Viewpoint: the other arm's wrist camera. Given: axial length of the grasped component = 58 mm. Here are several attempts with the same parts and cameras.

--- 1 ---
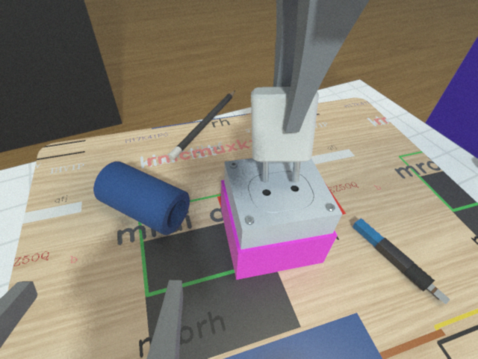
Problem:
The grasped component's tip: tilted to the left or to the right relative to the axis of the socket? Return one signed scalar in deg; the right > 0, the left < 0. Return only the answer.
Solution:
+7
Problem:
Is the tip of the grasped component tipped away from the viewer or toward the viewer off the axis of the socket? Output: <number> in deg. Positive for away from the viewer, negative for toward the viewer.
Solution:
-10
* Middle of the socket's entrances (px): (280,190)
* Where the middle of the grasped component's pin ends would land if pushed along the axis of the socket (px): (279,186)

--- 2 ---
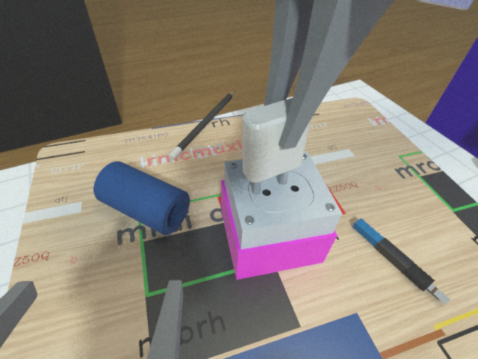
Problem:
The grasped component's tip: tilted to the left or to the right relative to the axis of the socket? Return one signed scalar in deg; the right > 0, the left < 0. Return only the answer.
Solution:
+2
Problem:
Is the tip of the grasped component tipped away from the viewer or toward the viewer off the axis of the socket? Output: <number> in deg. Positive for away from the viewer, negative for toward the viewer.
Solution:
+2
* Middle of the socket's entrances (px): (280,190)
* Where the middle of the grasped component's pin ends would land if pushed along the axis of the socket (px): (269,192)

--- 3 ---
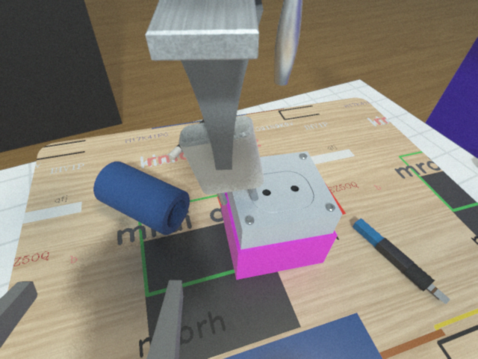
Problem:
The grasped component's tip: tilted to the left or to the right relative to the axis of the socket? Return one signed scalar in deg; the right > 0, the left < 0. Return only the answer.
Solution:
+13
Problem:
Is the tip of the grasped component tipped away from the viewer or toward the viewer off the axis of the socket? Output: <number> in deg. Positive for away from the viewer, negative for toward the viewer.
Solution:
+6
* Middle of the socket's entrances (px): (280,190)
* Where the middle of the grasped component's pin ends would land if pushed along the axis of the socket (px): (239,203)

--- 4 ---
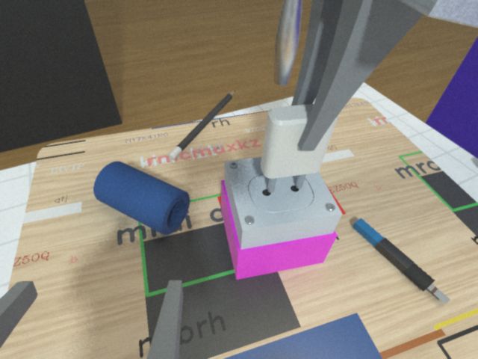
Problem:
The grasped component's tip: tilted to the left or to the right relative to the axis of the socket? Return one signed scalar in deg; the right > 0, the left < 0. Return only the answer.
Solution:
-1
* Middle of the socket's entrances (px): (280,190)
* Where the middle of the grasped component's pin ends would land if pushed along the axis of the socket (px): (284,189)

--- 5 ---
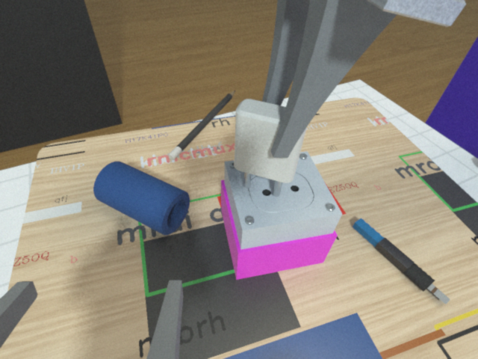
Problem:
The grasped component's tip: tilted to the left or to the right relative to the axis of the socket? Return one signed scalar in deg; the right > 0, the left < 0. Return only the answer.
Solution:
0
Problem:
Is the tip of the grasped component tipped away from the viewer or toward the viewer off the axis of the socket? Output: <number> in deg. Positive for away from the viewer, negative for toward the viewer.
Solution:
0
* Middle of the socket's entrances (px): (280,190)
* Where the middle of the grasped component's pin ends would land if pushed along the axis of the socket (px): (260,194)

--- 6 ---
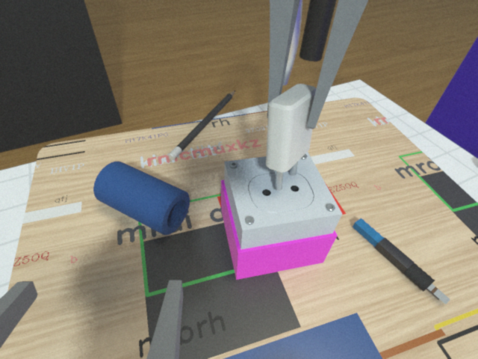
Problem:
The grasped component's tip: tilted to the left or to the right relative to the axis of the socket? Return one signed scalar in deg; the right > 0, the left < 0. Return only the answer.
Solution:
+6
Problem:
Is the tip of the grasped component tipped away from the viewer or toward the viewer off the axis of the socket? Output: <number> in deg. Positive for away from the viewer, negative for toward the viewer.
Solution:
-8
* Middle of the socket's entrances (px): (280,190)
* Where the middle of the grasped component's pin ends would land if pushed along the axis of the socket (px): (285,184)

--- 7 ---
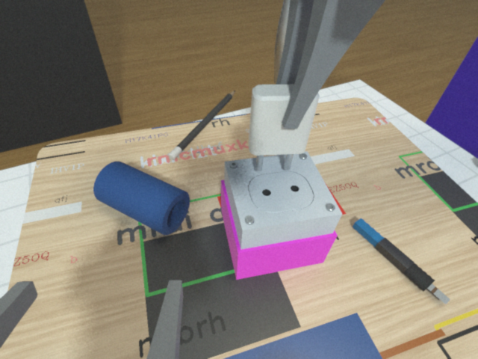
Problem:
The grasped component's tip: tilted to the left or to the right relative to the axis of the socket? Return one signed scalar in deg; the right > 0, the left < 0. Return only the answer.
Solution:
0
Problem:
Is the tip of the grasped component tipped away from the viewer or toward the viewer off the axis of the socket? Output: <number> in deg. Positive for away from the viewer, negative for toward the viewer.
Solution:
0
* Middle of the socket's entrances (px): (280,190)
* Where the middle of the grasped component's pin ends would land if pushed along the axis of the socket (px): (272,173)

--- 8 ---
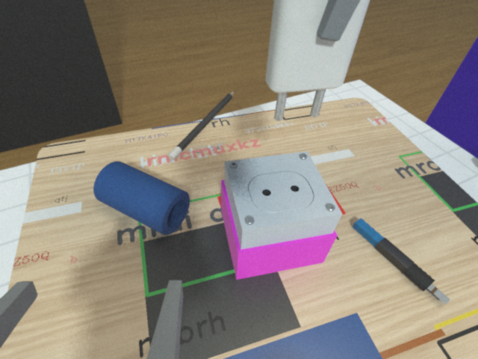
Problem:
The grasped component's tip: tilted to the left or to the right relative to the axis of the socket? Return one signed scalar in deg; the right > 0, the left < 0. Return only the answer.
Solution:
0
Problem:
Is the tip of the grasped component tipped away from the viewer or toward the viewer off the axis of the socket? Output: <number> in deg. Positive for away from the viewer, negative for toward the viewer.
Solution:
0
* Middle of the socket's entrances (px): (280,190)
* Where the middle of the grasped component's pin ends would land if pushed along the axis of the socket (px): (280,190)
